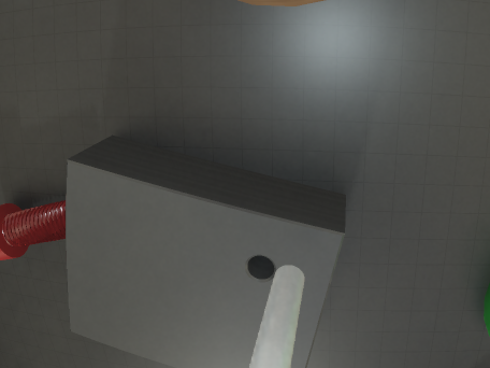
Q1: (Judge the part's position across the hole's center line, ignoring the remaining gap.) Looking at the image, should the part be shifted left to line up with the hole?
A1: Yes
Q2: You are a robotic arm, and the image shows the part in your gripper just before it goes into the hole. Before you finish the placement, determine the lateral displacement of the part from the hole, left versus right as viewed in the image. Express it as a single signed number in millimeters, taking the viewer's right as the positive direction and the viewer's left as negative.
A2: +7 mm
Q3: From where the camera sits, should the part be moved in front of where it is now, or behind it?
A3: behind
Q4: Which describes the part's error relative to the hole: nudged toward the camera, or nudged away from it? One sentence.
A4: It's nudged toward the camera.
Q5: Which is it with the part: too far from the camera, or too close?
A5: Too close to the camera, 7 mm.
